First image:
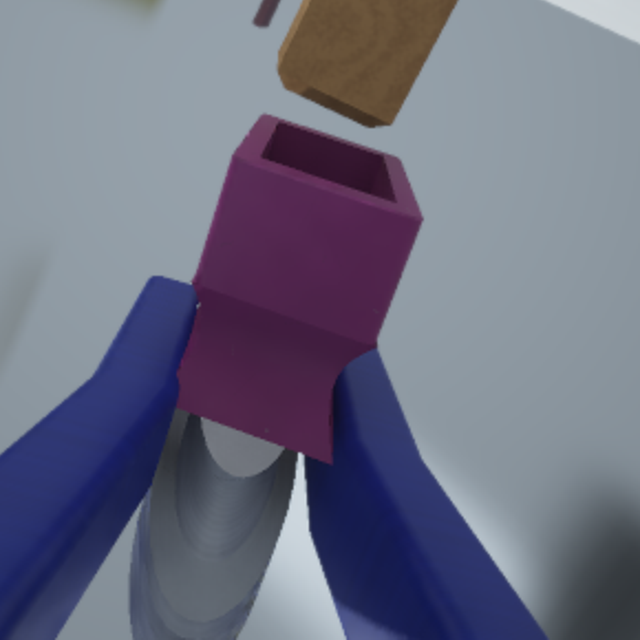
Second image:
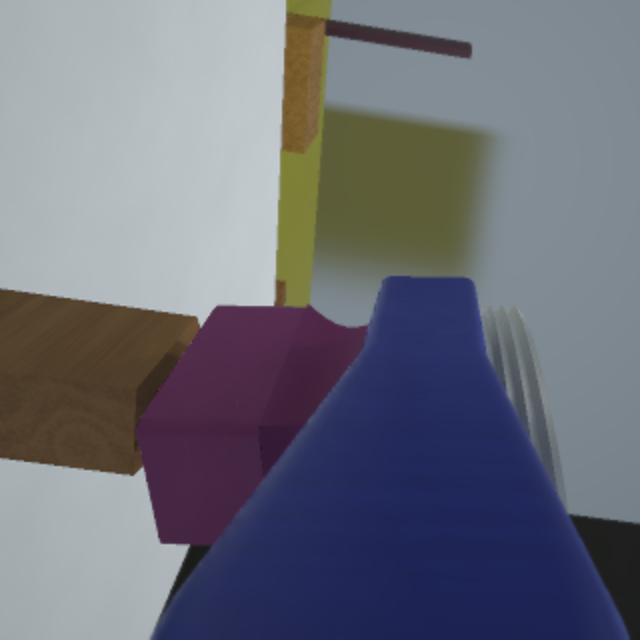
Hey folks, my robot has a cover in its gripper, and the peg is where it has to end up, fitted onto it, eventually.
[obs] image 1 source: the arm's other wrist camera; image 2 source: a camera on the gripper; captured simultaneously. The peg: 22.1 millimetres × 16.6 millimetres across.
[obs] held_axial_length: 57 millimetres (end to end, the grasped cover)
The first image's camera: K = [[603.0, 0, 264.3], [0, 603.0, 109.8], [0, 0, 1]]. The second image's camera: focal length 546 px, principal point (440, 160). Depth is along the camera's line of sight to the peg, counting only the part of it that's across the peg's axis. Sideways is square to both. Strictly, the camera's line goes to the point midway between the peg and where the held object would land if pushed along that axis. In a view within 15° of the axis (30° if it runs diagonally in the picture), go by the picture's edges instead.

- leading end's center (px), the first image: (329, 156)
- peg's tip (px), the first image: (322, 96)
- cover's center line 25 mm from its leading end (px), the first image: (274, 315)
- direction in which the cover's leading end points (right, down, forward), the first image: [0.29, -0.93, -0.20]
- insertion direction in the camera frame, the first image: [0.43, -0.88, -0.20]
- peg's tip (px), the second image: (179, 390)
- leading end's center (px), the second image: (191, 412)
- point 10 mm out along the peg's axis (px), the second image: (234, 398)
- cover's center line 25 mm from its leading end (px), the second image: (344, 414)
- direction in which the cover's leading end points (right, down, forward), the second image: [-1.00, -0.02, 0.00]
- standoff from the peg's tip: 5.9 mm
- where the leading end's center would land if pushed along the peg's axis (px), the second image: (155, 407)
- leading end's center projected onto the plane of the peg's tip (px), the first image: (349, 118)

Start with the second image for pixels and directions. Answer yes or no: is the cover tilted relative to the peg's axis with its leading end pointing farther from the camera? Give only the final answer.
yes

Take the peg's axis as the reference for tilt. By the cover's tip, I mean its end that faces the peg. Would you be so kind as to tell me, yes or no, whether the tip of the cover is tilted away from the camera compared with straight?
Yes

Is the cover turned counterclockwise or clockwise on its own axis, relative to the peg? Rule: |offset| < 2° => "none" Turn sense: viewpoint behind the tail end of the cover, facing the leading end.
counterclockwise

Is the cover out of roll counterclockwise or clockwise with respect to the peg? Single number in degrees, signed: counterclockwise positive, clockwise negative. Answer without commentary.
+6

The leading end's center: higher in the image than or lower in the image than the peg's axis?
lower

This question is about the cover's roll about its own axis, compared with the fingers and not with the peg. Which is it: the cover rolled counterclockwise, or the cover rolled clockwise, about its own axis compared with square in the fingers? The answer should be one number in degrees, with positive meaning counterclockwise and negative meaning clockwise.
+7

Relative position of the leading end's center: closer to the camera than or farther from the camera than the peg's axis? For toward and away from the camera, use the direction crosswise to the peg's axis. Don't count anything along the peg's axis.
closer

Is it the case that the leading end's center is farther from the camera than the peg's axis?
no

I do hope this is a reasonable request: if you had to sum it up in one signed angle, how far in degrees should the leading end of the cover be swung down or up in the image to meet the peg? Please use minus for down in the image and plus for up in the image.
+6°

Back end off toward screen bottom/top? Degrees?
Toward screen top, 6°

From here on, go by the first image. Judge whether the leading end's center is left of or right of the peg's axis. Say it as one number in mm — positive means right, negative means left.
+4.8

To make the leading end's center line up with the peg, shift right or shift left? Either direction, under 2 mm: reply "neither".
left
